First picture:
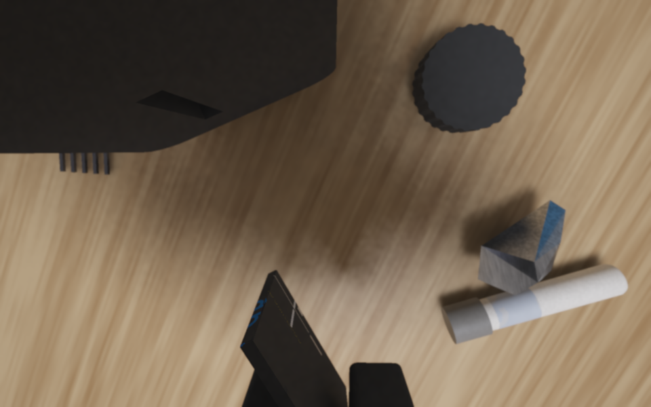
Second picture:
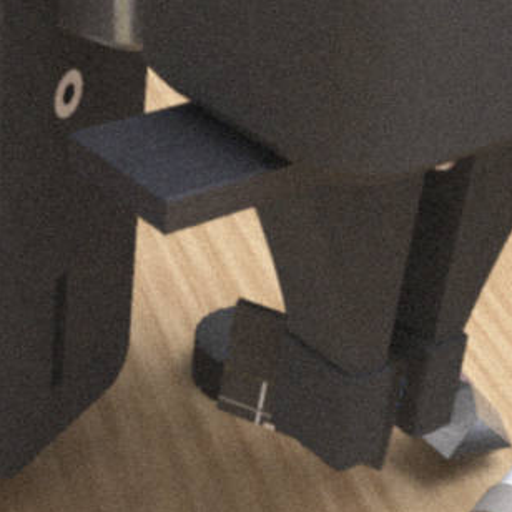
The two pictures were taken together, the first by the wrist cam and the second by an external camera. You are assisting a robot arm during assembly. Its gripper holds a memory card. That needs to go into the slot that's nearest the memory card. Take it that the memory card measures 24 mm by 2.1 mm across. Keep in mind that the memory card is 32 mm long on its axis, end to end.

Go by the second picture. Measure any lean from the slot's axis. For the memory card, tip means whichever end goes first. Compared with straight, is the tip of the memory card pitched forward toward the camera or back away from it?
The tip is pitched forward toward the camera.
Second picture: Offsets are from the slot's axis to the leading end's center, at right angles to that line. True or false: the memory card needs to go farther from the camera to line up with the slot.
True
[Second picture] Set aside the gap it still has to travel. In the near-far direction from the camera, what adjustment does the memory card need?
Move it farther from the camera.
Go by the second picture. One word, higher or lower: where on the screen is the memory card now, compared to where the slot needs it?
higher
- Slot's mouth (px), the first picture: (188, 108)
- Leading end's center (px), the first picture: (261, 299)
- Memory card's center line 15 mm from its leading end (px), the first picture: (303, 367)
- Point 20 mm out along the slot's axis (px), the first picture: (234, 207)
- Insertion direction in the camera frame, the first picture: [-0.38, -0.91, -0.14]
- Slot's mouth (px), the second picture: (59, 331)
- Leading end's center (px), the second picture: (227, 353)
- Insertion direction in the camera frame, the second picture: [-0.84, -0.29, 0.46]
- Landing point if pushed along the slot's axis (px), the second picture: (62, 292)
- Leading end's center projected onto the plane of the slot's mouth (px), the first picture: (167, 99)
